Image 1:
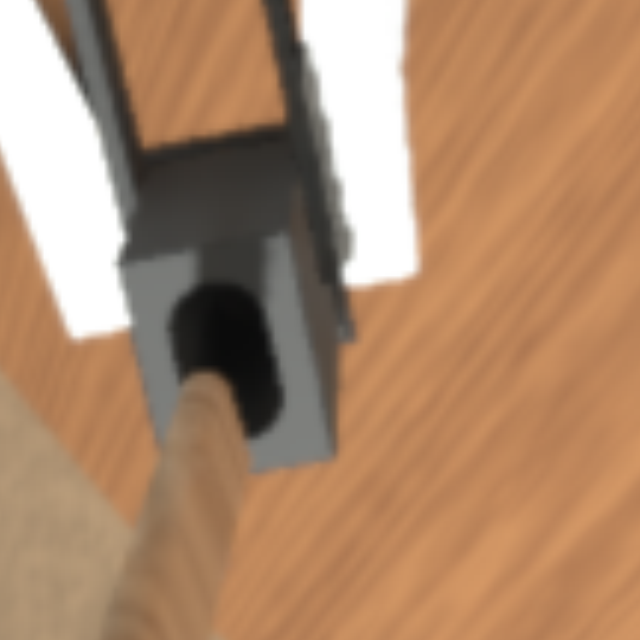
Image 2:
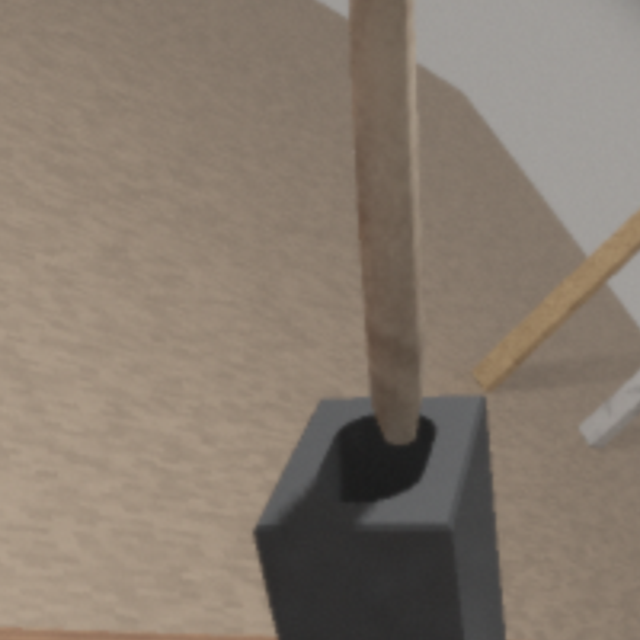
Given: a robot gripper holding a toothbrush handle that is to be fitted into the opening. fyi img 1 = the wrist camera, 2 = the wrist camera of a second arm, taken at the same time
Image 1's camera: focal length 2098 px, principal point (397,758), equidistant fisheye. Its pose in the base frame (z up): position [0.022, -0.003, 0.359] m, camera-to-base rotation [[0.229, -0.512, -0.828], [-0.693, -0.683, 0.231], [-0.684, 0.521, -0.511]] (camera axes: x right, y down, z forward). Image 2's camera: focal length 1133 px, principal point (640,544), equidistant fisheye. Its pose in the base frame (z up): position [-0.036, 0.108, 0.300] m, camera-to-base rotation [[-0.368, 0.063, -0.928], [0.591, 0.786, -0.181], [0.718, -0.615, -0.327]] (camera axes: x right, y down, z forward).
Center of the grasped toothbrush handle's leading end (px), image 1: (221,411)
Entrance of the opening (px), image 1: (226,363)
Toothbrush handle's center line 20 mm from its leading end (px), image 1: (195,500)
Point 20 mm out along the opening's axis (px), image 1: (210,445)
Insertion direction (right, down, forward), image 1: [-0.01, -0.50, 0.87]
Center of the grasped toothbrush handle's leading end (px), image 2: (402,426)
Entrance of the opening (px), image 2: (377,454)
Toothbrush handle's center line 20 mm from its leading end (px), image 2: (389,202)
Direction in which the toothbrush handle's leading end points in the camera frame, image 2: [-0.04, 0.83, 0.56]
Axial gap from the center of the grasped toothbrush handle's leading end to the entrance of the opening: 0 mm
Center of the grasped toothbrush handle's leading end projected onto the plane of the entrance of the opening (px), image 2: (402,428)
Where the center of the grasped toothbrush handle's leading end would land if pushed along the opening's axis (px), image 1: (221,411)
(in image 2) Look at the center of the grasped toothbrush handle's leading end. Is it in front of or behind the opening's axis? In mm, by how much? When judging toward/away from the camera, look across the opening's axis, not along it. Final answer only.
4 mm behind
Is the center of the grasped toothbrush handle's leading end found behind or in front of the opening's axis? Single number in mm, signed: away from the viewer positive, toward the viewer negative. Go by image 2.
4
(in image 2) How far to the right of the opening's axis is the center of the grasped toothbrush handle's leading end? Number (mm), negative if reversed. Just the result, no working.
2
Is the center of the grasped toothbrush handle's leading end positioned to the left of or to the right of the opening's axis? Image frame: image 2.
Right
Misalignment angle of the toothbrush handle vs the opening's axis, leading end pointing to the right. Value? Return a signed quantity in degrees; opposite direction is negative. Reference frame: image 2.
-2.3
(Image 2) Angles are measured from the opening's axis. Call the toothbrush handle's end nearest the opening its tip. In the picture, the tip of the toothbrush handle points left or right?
left
